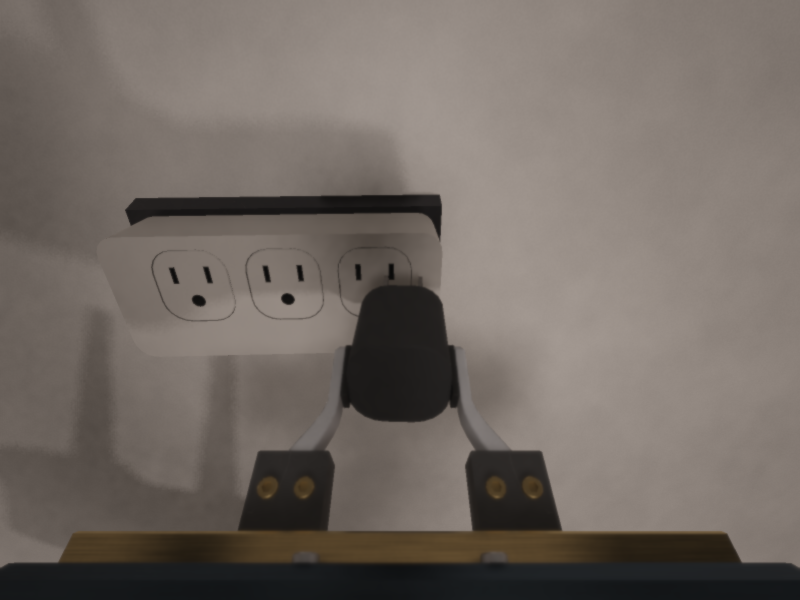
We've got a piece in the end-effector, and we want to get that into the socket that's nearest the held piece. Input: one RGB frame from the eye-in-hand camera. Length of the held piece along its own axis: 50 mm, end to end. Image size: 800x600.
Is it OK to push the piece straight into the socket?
No. Swing the piece's tail end 3.4° right and 2.1° closer to the camera, pivoting on its tip. Shift the piece 11 mm left and 2 mm closer to the camera. Then slide it straight in.
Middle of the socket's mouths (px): (375, 284)
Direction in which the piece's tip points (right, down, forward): [0.03, -0.51, 0.86]
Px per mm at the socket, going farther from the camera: 2.3
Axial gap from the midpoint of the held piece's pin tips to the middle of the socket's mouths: 4 mm
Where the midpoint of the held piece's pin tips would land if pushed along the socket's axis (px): (402, 289)
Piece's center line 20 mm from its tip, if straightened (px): (405, 322)
